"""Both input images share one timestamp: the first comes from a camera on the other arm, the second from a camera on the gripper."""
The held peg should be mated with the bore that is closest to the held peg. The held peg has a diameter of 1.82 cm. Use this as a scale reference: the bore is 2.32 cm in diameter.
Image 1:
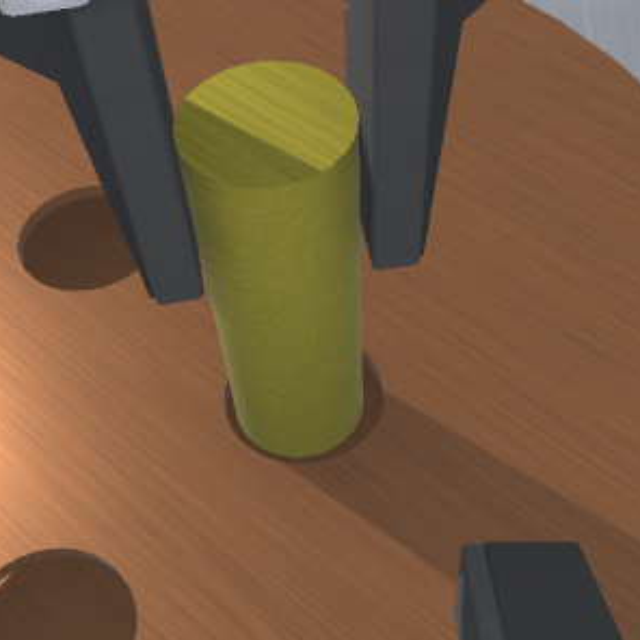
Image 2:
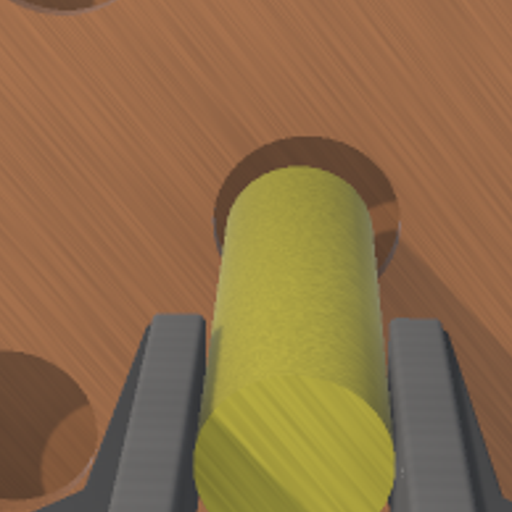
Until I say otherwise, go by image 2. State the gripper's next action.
It's lined up and straight, so guide it straight in.
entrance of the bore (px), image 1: (304, 394)
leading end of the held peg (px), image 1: (299, 403)
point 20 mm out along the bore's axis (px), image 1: (293, 300)
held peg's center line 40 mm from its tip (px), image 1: (272, 182)
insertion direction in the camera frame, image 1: [0.05, 0.47, 0.88]
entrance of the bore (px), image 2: (306, 223)
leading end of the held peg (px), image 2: (299, 234)
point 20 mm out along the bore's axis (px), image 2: (306, 302)
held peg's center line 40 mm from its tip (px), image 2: (295, 418)
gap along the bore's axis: 0 mm
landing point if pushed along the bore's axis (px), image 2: (299, 234)
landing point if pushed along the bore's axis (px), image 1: (299, 403)
